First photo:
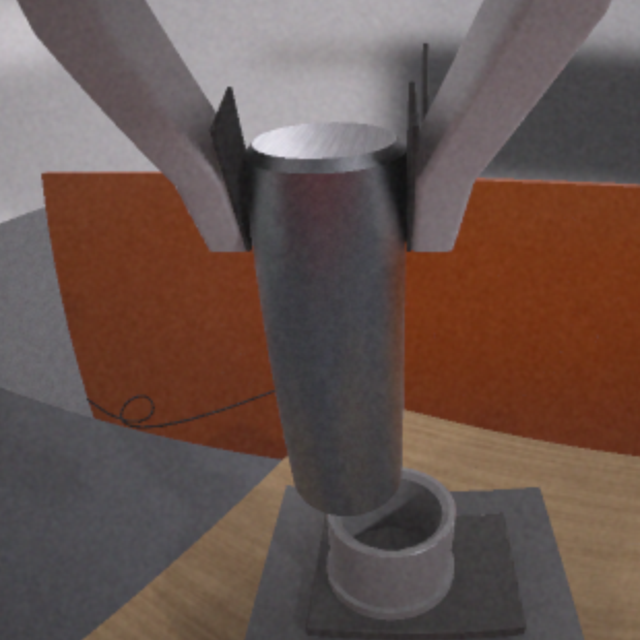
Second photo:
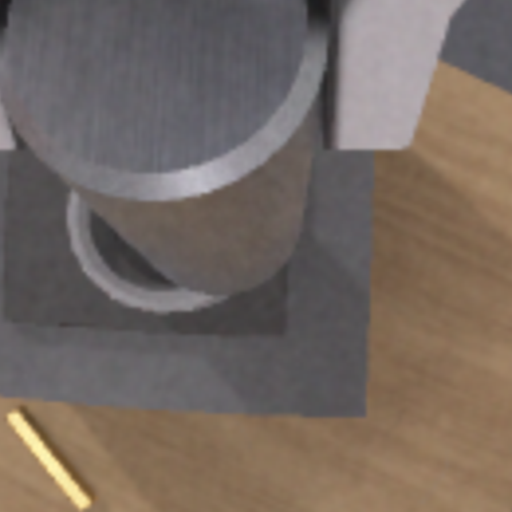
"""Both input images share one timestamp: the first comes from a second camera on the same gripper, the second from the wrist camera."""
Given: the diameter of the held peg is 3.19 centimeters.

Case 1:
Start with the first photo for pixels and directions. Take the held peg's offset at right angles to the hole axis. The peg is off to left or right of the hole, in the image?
Left
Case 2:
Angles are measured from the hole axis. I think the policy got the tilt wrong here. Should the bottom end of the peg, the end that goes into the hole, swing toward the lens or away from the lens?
toward
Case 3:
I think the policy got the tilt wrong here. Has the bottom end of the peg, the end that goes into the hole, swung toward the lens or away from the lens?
away
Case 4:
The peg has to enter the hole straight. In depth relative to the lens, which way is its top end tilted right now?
Toward the lens
